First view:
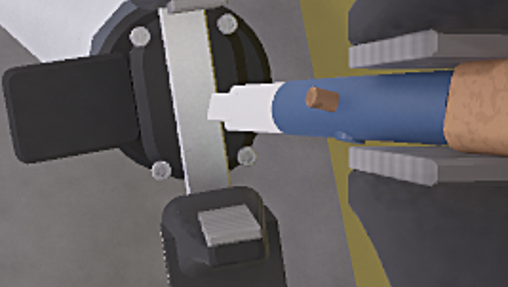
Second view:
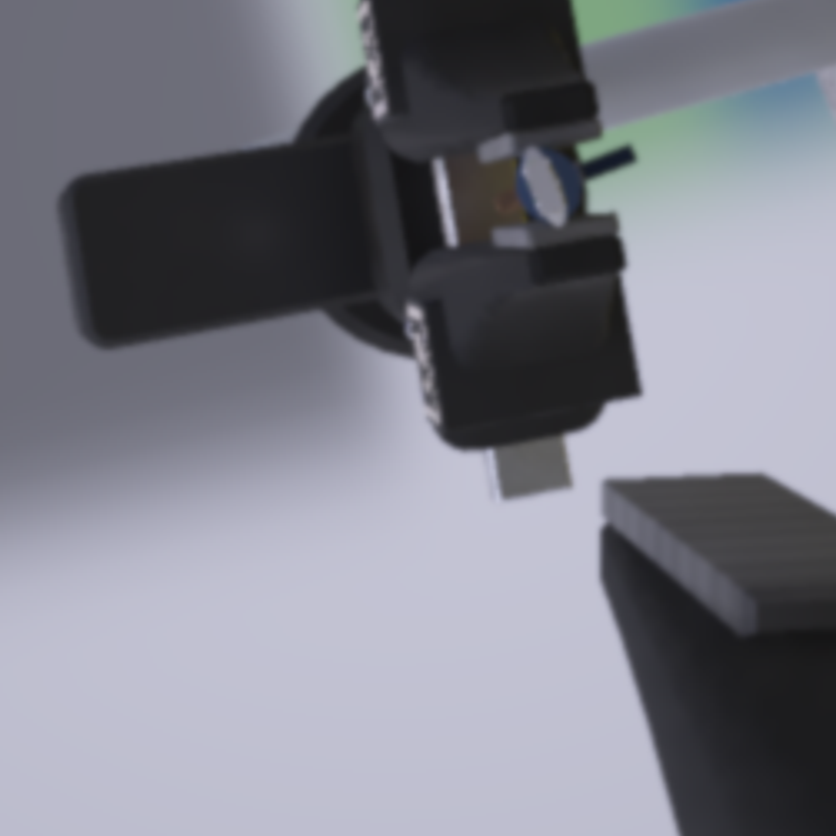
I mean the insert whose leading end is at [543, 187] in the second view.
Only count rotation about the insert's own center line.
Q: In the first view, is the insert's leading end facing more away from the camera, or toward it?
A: away

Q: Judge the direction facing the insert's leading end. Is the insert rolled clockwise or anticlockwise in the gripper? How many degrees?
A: 12° anticlockwise

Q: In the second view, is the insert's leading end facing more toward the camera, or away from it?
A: toward

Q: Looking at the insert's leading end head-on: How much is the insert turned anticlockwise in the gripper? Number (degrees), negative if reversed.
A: 12

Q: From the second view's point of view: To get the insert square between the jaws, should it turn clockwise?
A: yes

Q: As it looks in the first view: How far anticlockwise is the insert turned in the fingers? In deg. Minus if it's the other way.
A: -12
